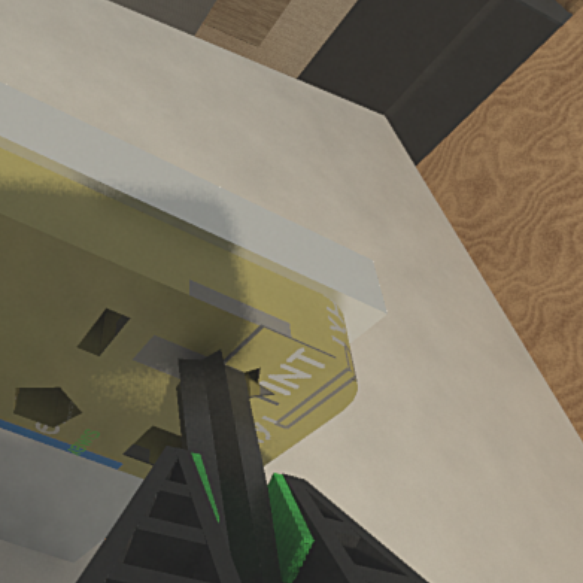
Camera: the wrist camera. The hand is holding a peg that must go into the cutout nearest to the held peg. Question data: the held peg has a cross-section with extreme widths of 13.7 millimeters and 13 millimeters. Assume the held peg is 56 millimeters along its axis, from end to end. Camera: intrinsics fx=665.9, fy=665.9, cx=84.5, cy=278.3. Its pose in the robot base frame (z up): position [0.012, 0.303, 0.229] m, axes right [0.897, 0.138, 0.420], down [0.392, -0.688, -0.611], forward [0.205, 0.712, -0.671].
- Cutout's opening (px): (237, 387)
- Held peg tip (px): (206, 372)
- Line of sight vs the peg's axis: 50°
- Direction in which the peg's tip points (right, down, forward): [0.02, -0.66, 0.75]
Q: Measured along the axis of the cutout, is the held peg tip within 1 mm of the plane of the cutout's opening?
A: Yes
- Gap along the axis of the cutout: 0.09 cm
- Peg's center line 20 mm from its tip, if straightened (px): (207, 464)
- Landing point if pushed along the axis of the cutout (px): (206, 369)
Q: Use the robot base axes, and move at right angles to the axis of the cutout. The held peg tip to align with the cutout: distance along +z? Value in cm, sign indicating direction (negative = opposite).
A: -0.17
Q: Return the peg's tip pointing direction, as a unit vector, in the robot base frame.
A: [-0.08, 0.99, -0.10]
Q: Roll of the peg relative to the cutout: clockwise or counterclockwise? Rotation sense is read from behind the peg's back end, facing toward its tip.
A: Counterclockwise
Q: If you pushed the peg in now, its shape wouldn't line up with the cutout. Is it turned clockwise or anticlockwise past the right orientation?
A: It's turned anticlockwise past it.
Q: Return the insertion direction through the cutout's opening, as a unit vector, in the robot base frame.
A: [-0.02, 1.00, 0.00]
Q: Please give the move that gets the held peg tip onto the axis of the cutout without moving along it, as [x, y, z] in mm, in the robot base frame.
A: [8.2, 0.1, -1.7]
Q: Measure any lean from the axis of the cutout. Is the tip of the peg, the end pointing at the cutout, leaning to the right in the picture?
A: No
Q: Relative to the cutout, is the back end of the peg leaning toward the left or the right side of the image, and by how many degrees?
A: Toward the right side, 6 degrees
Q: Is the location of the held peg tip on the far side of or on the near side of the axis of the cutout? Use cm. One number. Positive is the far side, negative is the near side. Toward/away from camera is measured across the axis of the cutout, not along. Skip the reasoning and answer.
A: -0.60
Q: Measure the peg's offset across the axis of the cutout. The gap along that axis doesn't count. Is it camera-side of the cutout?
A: Yes.
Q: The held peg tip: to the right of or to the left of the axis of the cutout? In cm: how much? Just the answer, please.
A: 0.59 cm left
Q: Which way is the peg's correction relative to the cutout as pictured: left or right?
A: Right
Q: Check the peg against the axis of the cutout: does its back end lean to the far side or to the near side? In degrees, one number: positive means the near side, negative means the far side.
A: 2
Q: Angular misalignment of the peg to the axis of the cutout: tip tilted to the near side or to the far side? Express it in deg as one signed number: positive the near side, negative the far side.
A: -2
